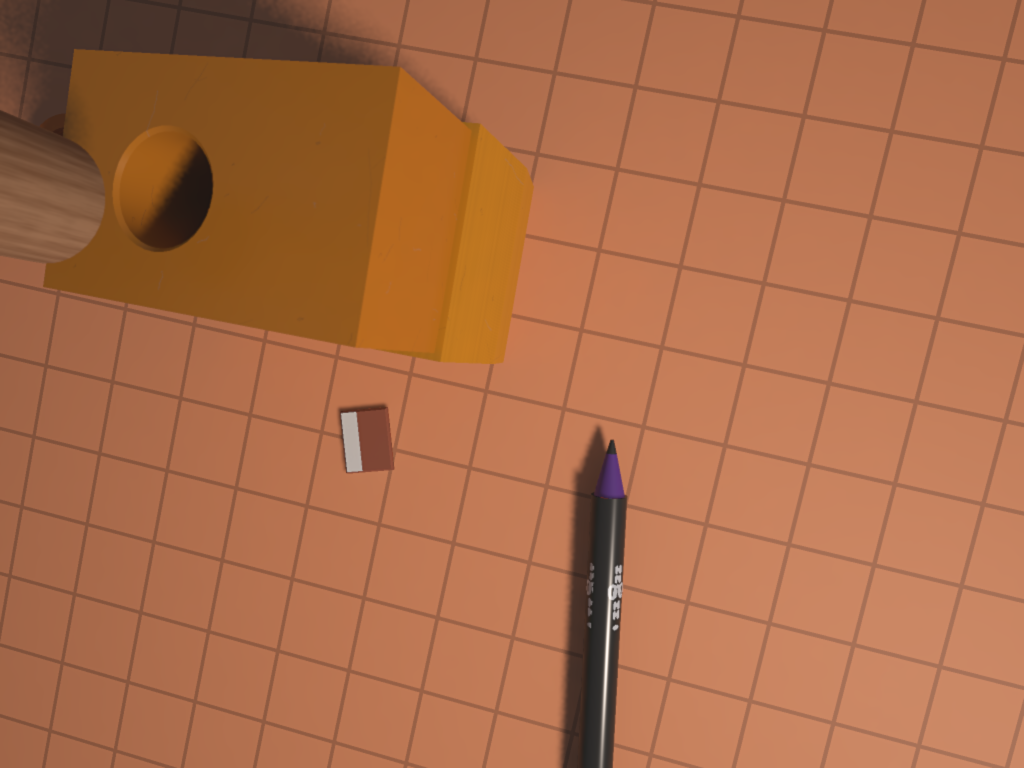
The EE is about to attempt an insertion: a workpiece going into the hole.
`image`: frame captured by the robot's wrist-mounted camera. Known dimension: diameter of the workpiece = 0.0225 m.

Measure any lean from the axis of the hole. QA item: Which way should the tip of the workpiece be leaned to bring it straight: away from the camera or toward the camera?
The tip should be leaned 10° toward the camera.
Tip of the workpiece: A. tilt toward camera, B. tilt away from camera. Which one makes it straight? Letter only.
A
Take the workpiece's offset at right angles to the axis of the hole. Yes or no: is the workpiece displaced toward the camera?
No
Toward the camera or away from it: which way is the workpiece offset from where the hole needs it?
Away
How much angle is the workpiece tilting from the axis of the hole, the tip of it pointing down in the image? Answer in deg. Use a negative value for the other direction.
2
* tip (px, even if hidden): [55, 201]
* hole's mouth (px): [161, 188]
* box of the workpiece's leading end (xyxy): [9, 150, 102, 253]
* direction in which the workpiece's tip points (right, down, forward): [0.13, -0.02, 0.99]
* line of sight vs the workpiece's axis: 41°
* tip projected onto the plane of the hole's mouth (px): [143, 224]
